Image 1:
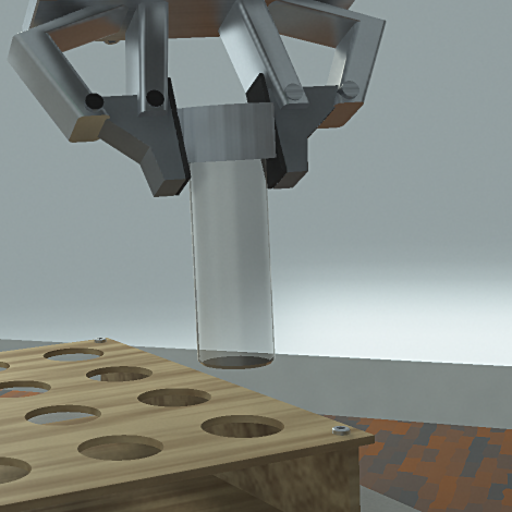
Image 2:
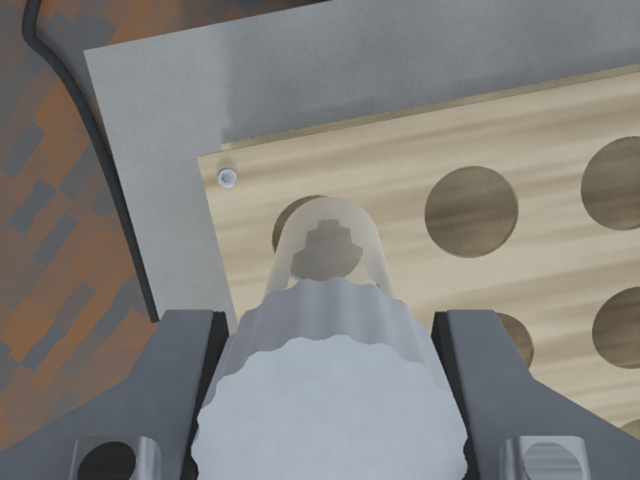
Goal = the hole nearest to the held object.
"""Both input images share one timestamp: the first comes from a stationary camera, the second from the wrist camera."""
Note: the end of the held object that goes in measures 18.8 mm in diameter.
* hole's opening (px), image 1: x=242, y=425
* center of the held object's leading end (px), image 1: x=236, y=362
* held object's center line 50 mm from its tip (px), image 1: x=226, y=159
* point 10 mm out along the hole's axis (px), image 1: x=240, y=387
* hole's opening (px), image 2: x=318, y=241
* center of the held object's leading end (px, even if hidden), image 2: x=329, y=243
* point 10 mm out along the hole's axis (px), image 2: x=317, y=253
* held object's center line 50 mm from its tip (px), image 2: x=329, y=380
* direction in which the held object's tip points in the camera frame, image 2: [0.00, -0.28, 0.96]
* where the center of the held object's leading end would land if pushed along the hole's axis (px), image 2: x=329, y=222
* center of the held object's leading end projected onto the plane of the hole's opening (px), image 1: x=238, y=431
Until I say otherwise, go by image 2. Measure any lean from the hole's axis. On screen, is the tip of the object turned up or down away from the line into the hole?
up
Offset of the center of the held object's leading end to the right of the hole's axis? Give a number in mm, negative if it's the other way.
2.6
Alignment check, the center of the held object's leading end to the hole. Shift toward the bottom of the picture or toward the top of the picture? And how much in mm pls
down, 4.1 mm
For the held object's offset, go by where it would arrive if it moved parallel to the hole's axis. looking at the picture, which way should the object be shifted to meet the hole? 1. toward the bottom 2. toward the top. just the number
1
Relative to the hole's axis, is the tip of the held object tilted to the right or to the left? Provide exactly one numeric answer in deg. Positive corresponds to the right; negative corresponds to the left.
0
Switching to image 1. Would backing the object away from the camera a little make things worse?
No
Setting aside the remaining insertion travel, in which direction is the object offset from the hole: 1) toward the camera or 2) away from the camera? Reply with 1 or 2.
1
